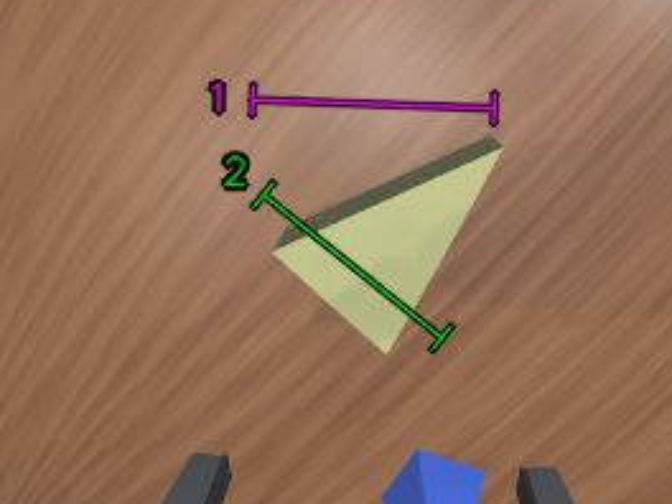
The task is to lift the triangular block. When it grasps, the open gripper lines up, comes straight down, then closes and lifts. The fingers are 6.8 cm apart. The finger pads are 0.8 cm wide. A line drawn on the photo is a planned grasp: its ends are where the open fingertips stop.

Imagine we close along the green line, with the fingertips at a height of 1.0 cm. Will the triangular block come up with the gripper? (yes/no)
yes
